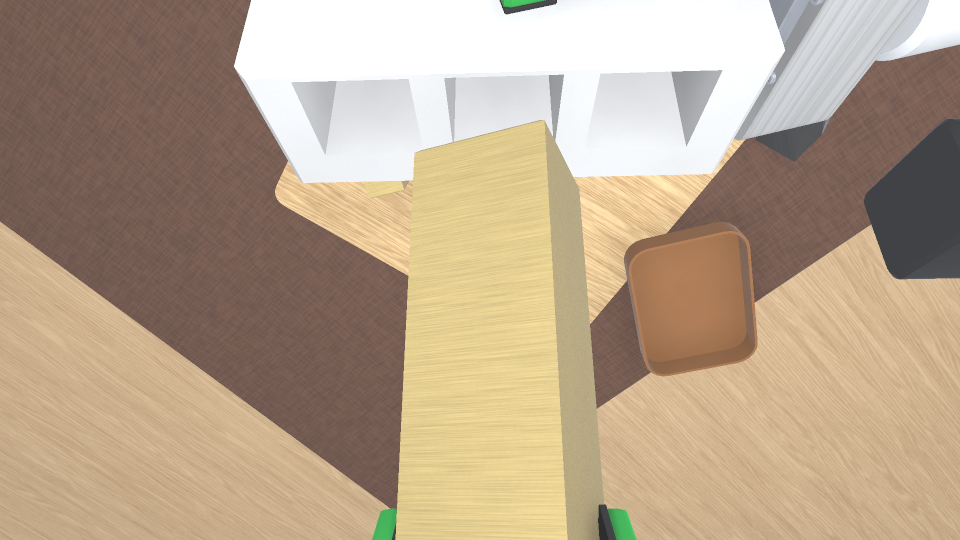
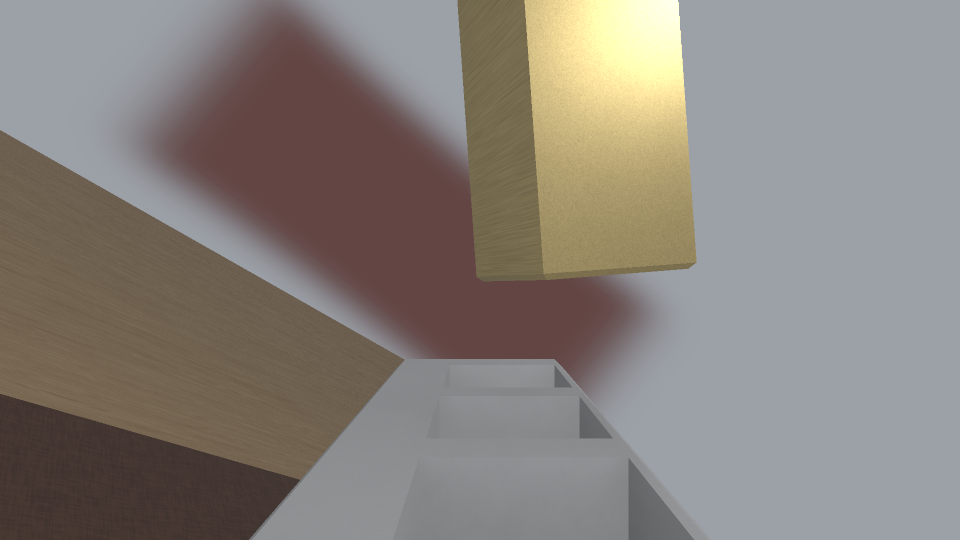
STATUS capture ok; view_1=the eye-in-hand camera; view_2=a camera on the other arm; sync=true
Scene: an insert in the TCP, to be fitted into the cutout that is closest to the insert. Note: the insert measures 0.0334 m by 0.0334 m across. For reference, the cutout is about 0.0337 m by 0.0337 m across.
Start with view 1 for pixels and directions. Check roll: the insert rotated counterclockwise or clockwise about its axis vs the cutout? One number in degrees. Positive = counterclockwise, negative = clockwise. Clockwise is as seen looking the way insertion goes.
21
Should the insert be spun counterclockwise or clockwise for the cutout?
Clockwise
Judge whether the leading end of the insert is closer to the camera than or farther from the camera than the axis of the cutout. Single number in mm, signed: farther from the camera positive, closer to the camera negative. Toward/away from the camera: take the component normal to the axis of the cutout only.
-13.7
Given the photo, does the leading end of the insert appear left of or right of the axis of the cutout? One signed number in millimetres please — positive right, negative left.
-1.0
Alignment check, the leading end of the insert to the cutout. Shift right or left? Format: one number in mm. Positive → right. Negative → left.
1.0
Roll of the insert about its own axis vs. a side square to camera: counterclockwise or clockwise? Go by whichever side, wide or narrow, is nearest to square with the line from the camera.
Counterclockwise
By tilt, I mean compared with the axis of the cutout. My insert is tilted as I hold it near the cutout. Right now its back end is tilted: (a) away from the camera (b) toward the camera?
a
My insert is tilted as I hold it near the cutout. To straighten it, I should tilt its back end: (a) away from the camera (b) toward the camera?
b
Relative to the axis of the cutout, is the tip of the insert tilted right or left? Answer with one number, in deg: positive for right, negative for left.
0
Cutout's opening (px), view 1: [503, 117]
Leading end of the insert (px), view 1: [501, 168]
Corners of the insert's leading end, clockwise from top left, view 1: [420, 150], [540, 119], [573, 184], [471, 205]
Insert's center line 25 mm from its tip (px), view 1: [503, 255]
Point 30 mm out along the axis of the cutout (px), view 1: [505, 199]
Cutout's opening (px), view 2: [513, 414]
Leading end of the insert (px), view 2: [577, 275]
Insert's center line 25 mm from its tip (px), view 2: [569, 158]
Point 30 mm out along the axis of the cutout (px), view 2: [513, 271]
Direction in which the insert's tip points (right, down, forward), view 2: [0.07, 1.00, 0.00]
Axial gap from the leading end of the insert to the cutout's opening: 29.1 mm
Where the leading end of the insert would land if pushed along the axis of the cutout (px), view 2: [577, 412]
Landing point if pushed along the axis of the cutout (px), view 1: [499, 84]
